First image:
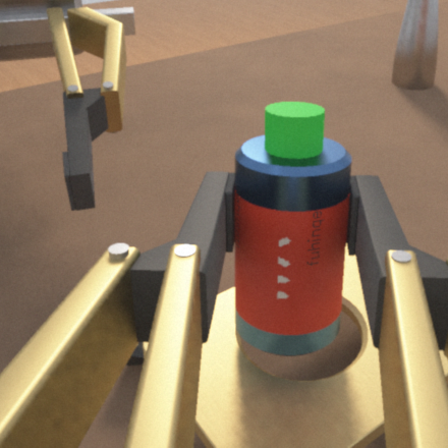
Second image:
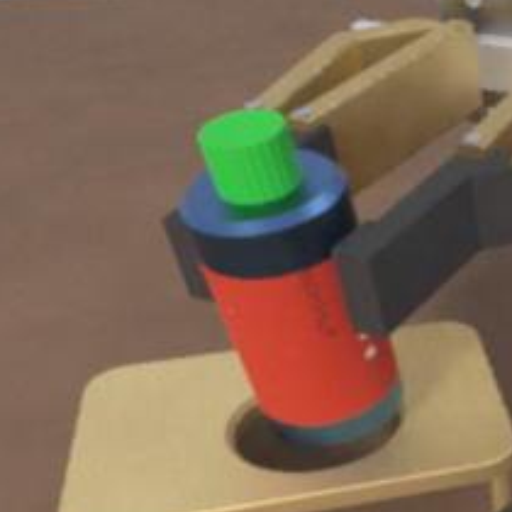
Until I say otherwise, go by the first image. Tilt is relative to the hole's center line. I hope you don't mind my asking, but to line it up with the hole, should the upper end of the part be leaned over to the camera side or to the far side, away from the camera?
Camera side
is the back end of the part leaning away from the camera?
yes
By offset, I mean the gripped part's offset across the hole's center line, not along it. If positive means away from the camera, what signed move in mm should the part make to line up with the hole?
+2.9 mm
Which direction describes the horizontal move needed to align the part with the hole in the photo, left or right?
Right
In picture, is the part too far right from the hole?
No
